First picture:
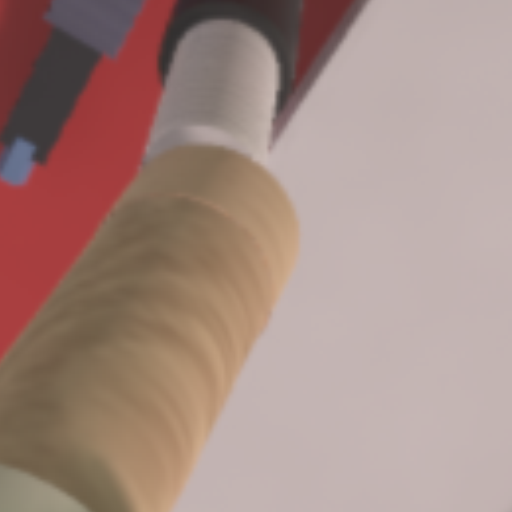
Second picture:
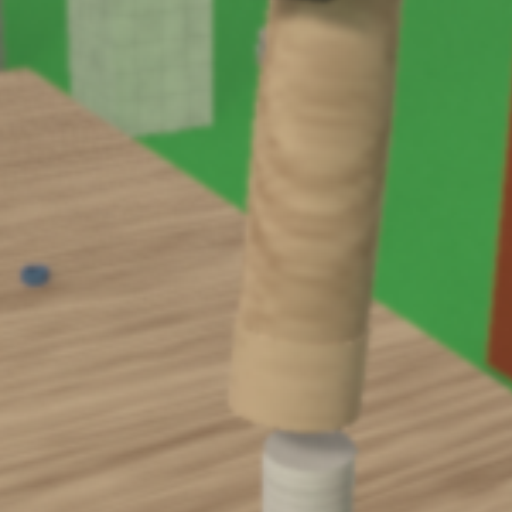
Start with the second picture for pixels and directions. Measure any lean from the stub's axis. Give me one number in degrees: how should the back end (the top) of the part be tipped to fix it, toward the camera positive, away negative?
+9°

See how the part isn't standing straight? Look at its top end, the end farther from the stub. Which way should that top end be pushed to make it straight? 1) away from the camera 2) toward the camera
2

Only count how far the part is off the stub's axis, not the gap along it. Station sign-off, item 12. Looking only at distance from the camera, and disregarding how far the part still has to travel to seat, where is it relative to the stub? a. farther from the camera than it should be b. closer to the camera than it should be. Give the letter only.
b

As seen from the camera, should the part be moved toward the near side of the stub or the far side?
far

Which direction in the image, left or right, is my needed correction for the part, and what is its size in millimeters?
Right, 2.5 mm

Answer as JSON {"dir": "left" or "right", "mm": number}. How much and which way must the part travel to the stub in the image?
{"dir": "right", "mm": 2.5}

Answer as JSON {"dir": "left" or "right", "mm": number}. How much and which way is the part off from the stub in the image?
{"dir": "left", "mm": 2.5}

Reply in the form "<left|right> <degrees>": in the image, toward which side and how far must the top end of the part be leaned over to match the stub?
left 4

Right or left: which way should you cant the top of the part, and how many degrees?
Left, 4 degrees

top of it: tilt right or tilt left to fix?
left
